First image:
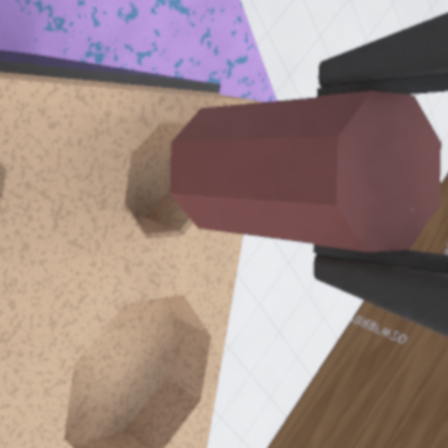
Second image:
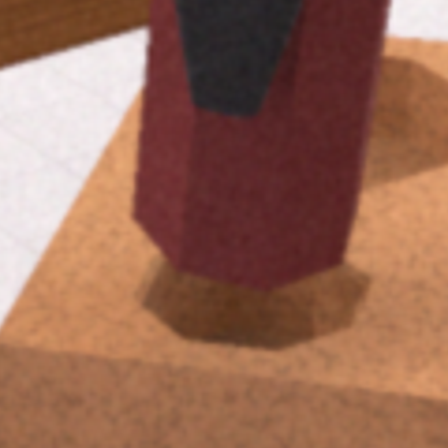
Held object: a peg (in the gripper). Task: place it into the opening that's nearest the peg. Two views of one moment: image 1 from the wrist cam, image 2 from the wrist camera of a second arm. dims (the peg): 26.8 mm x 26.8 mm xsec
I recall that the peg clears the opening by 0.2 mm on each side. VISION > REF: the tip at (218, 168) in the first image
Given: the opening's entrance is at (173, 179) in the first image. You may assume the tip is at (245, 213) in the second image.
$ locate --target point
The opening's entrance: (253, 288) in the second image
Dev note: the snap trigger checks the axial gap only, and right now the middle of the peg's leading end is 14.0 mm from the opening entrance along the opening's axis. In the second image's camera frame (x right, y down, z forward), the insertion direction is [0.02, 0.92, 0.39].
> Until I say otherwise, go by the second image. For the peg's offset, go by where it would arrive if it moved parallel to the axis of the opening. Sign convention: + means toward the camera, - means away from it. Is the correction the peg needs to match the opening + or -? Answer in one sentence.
The correction is -.
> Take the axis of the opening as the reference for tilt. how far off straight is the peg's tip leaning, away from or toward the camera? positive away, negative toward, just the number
+13°
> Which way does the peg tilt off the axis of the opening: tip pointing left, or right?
Left
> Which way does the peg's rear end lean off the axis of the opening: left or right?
Right
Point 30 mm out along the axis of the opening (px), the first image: (270, 211)
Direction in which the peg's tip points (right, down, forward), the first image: [-0.51, -0.03, 0.86]
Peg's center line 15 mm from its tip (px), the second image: (257, 119)
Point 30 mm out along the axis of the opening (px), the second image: (254, 78)
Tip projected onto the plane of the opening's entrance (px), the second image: (245, 310)
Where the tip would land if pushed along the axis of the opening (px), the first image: (176, 156)
